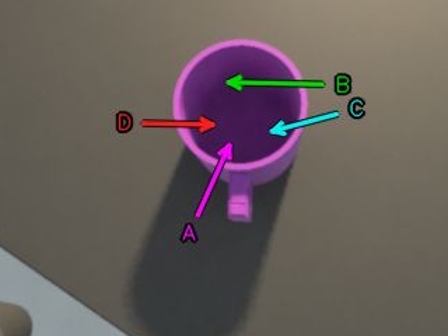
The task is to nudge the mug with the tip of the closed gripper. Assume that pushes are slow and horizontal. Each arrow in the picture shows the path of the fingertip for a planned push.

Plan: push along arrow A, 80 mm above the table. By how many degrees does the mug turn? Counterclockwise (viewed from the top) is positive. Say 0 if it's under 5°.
0
